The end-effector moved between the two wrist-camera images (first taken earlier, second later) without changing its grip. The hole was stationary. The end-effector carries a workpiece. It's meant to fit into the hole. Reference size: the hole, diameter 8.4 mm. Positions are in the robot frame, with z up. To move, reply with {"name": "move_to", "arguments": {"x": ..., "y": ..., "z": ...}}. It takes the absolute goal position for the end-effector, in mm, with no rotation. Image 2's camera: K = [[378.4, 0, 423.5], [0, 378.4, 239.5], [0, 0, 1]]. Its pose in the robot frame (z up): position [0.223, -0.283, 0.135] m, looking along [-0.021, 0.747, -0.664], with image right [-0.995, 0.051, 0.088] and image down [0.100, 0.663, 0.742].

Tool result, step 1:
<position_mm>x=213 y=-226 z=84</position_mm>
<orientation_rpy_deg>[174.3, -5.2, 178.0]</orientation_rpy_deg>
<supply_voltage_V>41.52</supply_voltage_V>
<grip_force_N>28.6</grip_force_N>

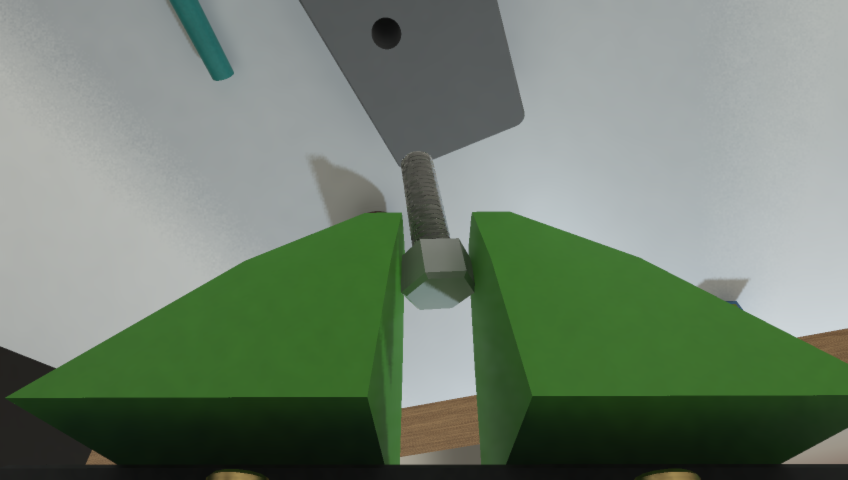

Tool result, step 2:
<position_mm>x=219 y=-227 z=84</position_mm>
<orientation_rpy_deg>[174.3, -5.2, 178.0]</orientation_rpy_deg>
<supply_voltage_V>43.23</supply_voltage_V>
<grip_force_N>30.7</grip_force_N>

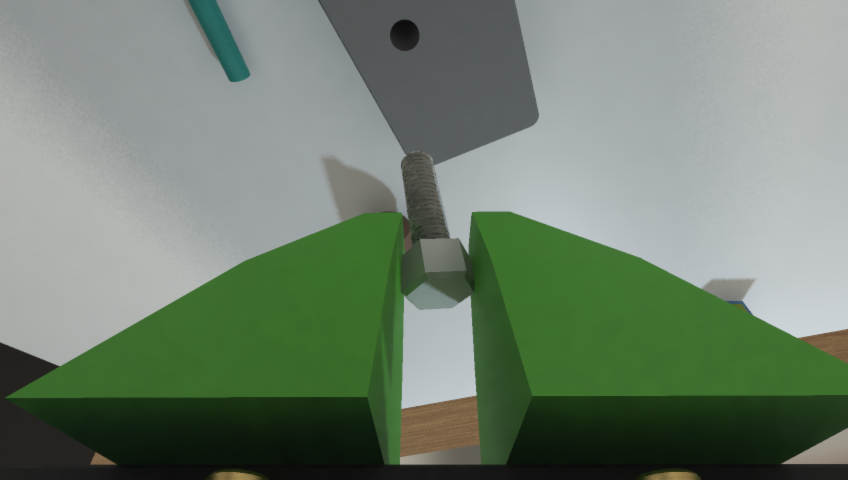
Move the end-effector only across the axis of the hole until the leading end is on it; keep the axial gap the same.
{"name": "move_to", "arguments": {"x": 218, "y": -241, "z": 84}}
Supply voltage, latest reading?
43.23 V
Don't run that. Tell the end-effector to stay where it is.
{"name": "move_to", "arguments": {"x": 219, "y": -227, "z": 84}}
